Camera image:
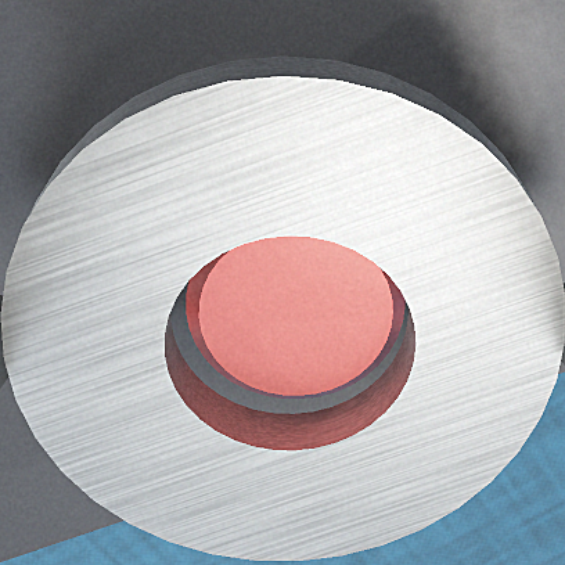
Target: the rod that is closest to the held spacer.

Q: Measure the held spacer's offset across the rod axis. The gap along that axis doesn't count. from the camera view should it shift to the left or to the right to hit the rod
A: to the right
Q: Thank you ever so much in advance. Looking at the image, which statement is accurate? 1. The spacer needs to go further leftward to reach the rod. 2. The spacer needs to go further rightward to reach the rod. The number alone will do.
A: 2
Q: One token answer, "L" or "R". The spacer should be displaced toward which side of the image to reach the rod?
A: R
